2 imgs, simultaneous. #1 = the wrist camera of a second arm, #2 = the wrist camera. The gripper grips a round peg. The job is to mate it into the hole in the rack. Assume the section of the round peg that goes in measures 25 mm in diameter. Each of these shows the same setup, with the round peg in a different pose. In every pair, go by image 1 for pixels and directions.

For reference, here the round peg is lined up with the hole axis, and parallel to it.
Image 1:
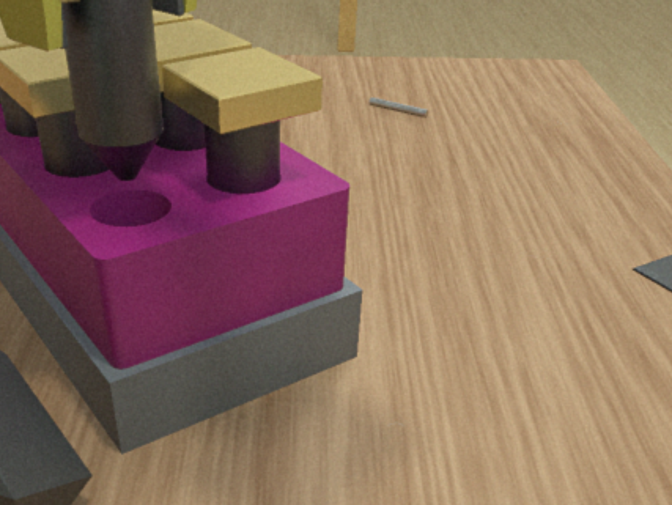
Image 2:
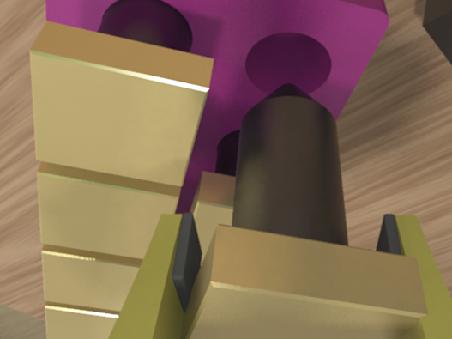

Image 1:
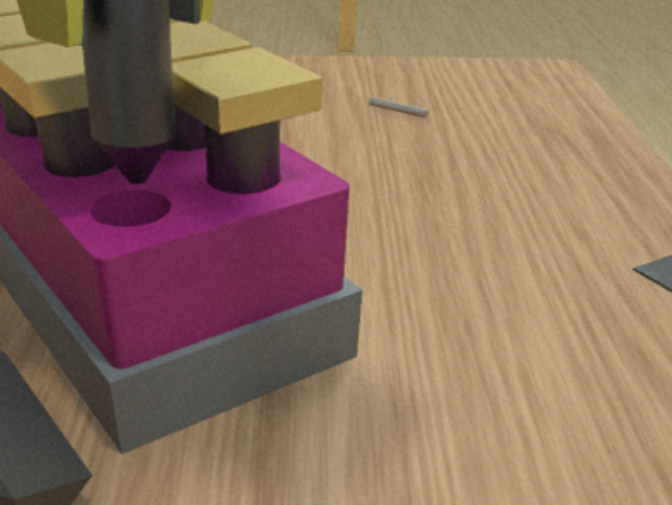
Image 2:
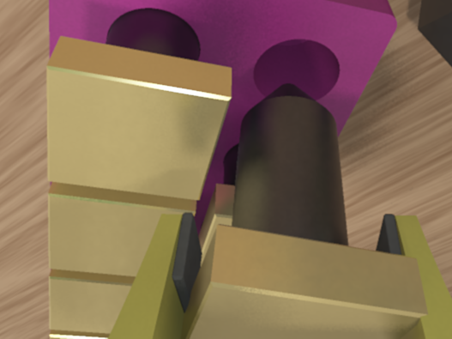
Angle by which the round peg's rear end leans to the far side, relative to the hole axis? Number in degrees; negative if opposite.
+3.5
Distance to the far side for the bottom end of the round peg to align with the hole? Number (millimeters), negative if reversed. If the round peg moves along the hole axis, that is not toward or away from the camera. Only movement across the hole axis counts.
-1.1
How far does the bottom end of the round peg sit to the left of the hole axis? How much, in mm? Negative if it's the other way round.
-3.0
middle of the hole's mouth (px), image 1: [130, 207]

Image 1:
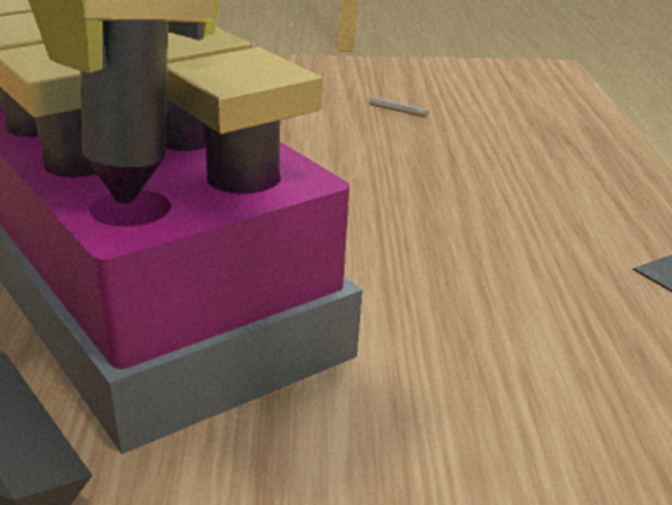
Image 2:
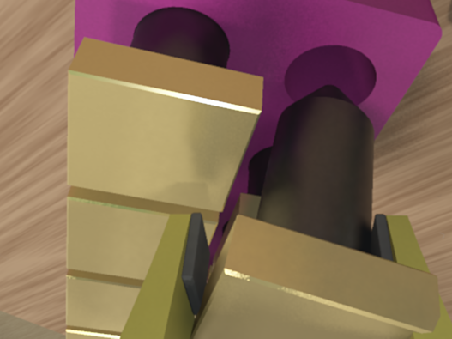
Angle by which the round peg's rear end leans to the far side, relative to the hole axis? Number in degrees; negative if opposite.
+5.3
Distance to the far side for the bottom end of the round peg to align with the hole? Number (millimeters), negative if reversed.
-2.1
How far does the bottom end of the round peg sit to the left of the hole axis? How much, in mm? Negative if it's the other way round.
+1.7
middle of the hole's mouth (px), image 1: [130, 207]

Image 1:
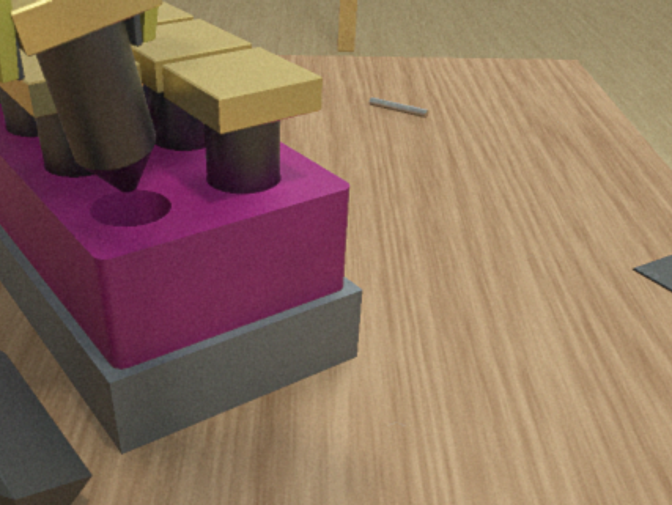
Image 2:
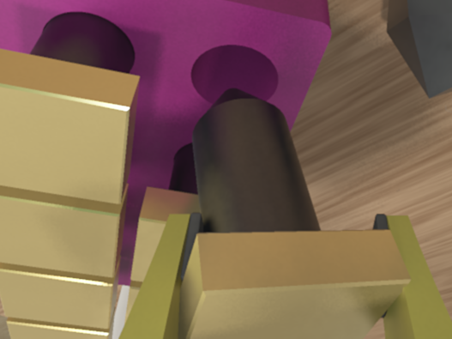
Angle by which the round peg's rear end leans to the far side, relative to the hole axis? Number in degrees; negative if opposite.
-8.7
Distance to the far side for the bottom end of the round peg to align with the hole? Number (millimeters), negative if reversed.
-0.1
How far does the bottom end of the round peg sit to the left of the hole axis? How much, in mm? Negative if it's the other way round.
-0.1
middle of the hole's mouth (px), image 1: [130, 207]
